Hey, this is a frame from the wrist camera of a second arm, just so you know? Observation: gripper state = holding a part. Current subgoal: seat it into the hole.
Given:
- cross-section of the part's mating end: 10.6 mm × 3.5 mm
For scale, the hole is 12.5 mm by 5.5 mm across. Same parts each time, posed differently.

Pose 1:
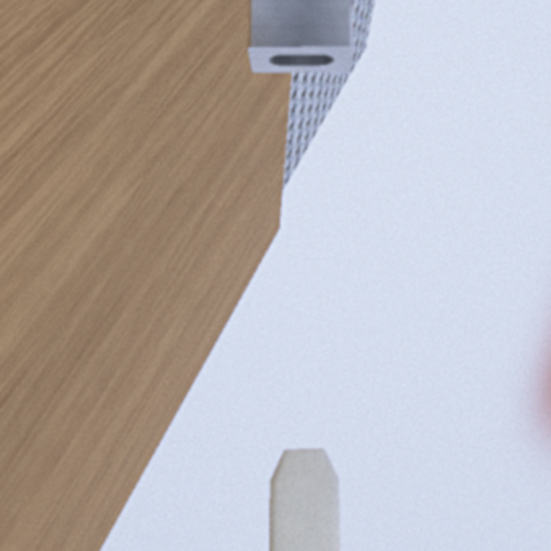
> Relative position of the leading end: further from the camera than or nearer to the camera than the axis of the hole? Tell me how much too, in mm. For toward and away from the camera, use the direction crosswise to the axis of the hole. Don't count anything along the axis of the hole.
0.0 mm
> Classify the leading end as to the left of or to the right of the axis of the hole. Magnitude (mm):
0.0 mm
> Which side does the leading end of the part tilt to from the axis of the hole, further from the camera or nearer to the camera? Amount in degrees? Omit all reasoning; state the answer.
0 degrees
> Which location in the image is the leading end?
(304,449)

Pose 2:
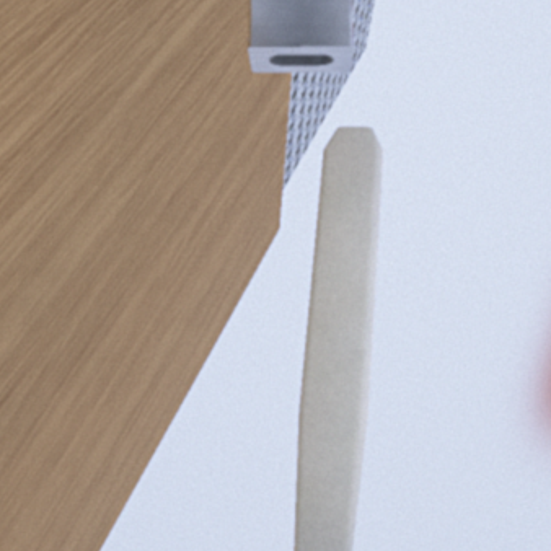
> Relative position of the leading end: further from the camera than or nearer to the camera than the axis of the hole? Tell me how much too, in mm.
6.1 mm nearer
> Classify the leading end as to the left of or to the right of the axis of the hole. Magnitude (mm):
9.4 mm right
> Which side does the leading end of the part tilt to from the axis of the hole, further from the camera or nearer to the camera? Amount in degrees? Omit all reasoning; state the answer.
0 degrees
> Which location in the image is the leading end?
(354,128)

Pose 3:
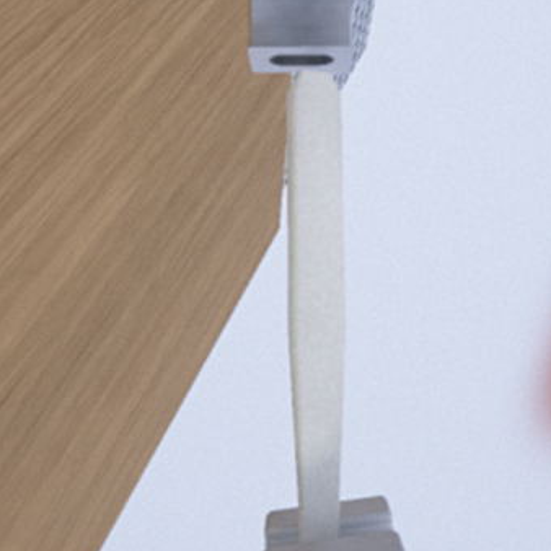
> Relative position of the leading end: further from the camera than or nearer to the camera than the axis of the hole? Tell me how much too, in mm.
1.5 mm nearer
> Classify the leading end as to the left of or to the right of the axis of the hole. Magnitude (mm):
2.4 mm right
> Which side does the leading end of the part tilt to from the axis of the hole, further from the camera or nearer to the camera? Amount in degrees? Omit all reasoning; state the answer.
8 degrees nearer
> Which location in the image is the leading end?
(314,72)
